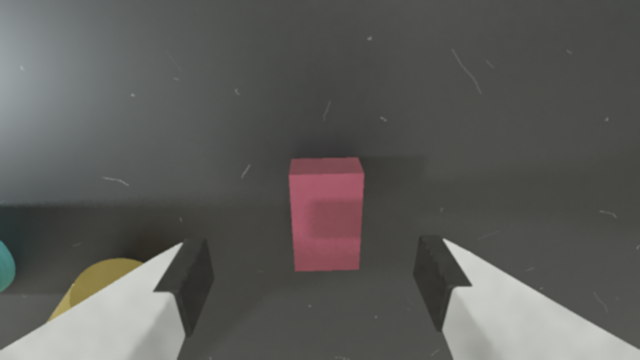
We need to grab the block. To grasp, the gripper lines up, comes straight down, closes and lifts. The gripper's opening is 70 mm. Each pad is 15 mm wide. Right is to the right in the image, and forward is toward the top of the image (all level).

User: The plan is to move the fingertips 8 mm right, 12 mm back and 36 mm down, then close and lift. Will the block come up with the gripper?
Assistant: Yes

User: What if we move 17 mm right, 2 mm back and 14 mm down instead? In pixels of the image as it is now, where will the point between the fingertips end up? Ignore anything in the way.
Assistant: (358, 237)

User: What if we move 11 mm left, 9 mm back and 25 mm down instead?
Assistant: (288, 235)

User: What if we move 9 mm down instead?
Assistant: (314, 241)

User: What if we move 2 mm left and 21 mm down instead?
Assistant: (309, 223)

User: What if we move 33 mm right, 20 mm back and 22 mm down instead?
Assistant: (390, 257)
